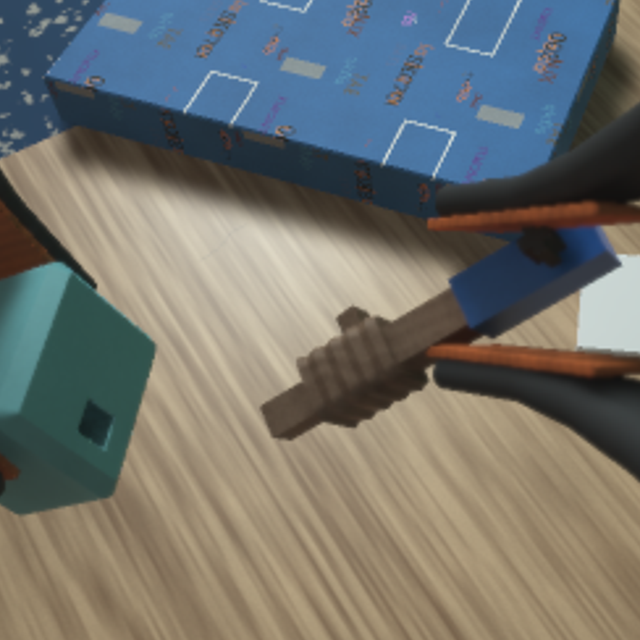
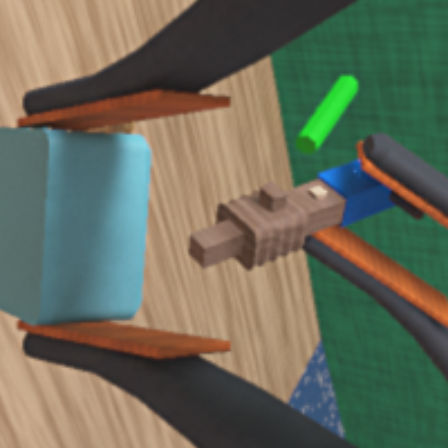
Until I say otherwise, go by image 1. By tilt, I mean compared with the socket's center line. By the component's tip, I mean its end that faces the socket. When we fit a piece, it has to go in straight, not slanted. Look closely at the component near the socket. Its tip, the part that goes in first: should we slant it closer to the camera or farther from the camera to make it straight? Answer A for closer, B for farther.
B
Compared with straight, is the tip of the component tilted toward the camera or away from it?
The tip is tilted 9.5° toward the camera.
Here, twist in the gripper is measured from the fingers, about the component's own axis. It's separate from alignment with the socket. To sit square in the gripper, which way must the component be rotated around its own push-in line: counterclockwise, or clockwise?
It must be rotated counterclockwise, by 13.0 degrees.
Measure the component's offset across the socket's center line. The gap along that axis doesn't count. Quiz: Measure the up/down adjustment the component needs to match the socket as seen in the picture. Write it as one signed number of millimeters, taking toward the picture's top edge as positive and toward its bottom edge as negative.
+5.0 mm
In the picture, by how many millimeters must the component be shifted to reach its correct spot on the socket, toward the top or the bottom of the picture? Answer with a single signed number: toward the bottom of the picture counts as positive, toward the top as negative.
-5.0 mm
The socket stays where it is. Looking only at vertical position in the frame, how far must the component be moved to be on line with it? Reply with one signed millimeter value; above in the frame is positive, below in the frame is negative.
+5.0 mm
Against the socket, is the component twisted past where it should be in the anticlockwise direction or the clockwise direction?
anticlockwise
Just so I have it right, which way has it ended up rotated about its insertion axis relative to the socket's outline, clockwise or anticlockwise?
Anticlockwise
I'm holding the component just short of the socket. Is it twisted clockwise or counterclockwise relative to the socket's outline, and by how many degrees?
Counterclockwise, 27.0 degrees.
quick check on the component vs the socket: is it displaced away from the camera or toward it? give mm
away from the camera, 5.5 mm
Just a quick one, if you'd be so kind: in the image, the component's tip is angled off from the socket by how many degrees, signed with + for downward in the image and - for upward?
+16.1°
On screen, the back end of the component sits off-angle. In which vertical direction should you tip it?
Down
